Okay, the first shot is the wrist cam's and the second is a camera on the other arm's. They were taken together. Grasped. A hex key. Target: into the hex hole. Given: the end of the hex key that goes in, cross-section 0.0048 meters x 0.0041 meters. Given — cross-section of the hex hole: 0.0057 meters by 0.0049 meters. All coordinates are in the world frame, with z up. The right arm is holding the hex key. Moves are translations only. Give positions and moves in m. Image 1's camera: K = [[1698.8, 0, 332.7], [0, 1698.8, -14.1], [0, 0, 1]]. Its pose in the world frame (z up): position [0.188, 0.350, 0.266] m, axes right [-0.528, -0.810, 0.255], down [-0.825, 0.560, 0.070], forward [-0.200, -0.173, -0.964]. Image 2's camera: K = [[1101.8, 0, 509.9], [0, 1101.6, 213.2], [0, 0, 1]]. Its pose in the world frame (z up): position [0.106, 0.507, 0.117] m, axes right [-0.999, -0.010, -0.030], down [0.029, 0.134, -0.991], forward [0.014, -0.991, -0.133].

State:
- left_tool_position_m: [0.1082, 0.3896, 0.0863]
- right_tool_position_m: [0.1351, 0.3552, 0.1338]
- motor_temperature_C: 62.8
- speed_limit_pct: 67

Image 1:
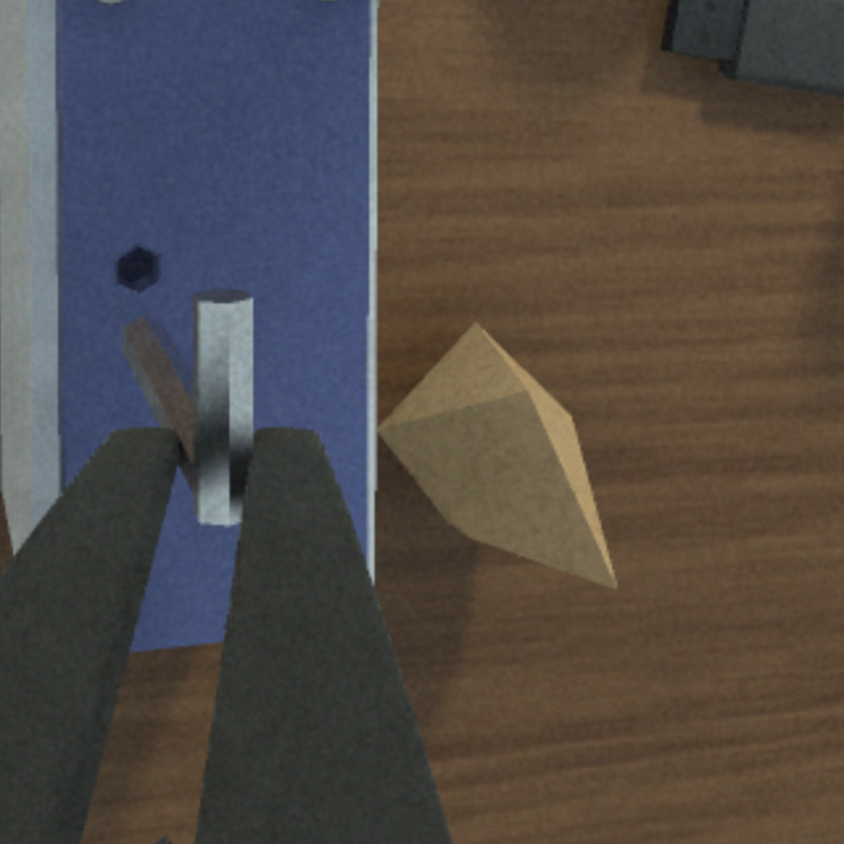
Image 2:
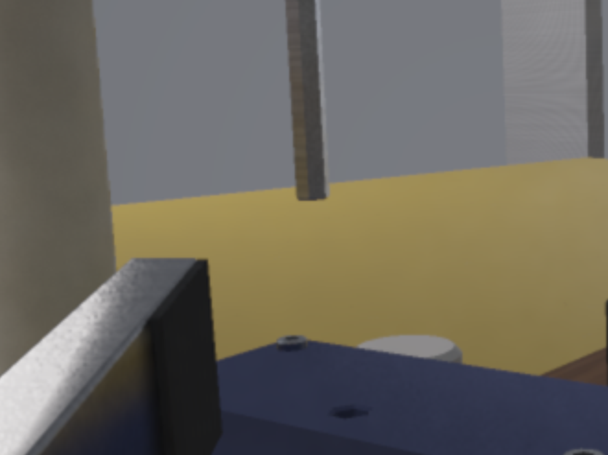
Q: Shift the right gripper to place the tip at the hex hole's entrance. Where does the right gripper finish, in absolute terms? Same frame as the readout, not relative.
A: [0.1320, 0.3522, 0.1024]

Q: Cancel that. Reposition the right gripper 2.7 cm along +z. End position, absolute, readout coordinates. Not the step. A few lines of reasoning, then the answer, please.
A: Now at [0.1351, 0.3552, 0.1338]
Move by [0.0000, 0.0000, 0.0270]
x: 0.1351 + 0.0000 = 0.1351
y: 0.3552 + 0.0000 = 0.3552
z: 0.1338 + 0.0270 = 0.1608
Answer: [0.1351, 0.3552, 0.1608]
